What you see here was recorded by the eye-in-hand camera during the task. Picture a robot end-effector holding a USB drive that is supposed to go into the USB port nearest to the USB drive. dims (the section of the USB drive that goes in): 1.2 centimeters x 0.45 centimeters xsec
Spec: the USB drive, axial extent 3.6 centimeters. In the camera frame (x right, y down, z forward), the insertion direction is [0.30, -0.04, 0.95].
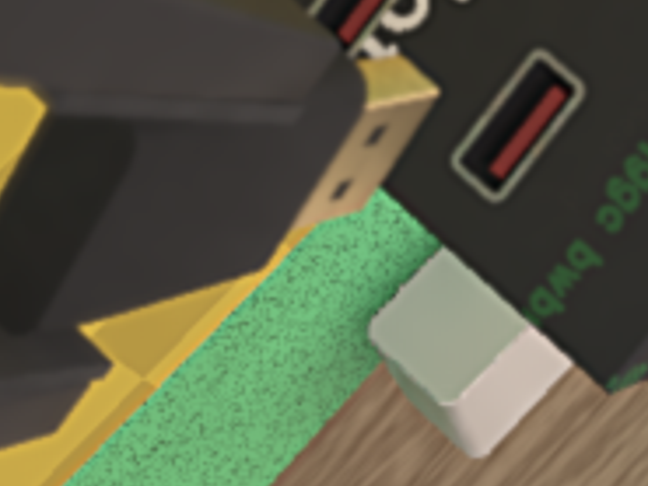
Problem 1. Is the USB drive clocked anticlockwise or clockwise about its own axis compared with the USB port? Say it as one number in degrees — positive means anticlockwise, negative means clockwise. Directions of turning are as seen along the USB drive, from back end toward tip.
0
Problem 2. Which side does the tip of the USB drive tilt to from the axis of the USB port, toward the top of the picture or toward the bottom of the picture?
up
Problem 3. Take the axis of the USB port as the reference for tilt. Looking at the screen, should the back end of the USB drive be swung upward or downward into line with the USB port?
upward
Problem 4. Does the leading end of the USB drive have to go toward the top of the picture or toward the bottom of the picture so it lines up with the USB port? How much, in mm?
up, 0.3 mm
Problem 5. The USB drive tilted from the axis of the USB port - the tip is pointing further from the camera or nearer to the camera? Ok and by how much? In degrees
nearer, 10°
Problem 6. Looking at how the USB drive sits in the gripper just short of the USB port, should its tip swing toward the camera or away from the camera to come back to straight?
Its tip should swing 10° away from the camera.
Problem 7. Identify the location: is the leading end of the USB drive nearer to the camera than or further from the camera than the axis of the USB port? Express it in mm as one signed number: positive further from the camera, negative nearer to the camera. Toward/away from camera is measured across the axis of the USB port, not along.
-0.9
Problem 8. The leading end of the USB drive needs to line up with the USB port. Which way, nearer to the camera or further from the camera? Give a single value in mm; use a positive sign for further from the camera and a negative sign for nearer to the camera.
0.9
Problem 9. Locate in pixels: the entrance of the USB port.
[517, 126]
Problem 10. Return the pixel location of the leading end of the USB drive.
[380, 132]
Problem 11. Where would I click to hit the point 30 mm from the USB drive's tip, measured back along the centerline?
[113, 194]
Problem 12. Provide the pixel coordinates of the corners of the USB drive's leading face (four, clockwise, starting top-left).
[399, 52], [441, 90], [362, 211], [322, 173]
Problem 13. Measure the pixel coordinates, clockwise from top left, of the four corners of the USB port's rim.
[539, 54], [579, 89], [496, 197], [456, 161]
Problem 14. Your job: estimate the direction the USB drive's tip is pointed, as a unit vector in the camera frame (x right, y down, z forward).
[0.46, -0.16, 0.87]
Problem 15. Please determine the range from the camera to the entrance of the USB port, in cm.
18.9 cm
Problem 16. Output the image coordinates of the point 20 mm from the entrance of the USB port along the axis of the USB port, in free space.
[430, 127]
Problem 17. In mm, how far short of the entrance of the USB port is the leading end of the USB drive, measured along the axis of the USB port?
31.7 mm
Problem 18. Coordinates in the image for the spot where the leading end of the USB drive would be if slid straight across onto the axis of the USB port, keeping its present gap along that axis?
[369, 128]
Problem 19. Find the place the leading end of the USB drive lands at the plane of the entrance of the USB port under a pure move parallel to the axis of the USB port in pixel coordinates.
[527, 129]
